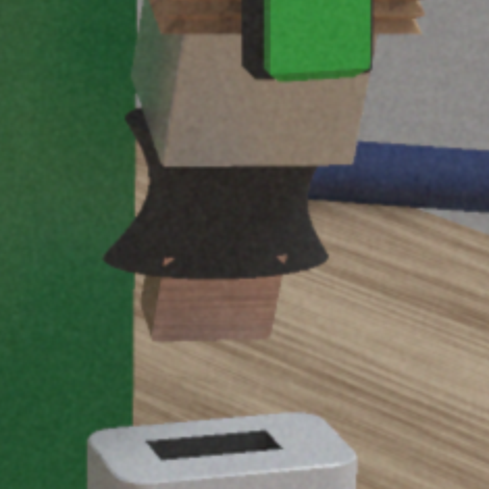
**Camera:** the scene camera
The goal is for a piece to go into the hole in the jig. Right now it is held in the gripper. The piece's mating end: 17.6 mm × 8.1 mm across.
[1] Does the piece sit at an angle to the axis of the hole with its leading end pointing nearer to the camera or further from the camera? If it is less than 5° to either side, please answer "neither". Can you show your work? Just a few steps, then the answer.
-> If it were straight, the piece would be seen about 72° from end-on
It's seen about 53° from end-on
Its rear end leans 72 - 53 = 19° nearer to the camera, so its leading end points further from the camera
Final answer: further

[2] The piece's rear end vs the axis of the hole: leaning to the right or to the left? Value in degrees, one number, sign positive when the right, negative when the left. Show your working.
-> Leading end at x=204, y=324
30 mm back along its center line: x=234, y=154
If it were straight, that would be at x=207, y=122
The difference has a component of 27.6 px to the right
At about 7.14 px/mm, that's 27.6 / 7.14 = 3.9 mm
Its rear end leans asin(3.9 / 30) = 7° that way, so its leading end points to the left
Final answer: 7

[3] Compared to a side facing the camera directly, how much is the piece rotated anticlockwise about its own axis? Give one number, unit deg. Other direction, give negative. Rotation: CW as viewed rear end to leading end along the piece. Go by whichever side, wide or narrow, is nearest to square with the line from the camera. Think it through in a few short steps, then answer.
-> Across its leading end, its midline runs from x=147, y=325 to x=260, y=323
Square to the camera, that would run from x=146, y=314 to x=262, y=334
So it's rolled about 18° anticlockwise
Final answer: 18

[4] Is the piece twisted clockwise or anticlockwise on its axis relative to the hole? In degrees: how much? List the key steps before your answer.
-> Across its leading end, its midline runs from x=147, y=325 to x=260, y=323
Matched to the hole, that would run from x=148, y=327 to x=260, y=321
So it's rolled about 3° clockwise
Final answer: 3° clockwise

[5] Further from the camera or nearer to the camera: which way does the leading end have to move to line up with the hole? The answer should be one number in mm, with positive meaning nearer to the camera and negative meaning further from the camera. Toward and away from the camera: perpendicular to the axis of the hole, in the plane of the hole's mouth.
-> 8.6

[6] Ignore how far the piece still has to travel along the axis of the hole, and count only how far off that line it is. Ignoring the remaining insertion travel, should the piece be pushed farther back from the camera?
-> No.

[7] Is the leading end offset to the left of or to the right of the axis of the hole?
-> left

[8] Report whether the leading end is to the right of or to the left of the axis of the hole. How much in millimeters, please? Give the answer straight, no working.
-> 1.6 mm left

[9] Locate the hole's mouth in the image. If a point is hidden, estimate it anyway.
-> x=214, y=445

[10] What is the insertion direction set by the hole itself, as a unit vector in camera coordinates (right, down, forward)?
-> [-0.03, 0.96, 0.28]

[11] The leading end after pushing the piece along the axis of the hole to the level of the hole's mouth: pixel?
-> x=203, y=424
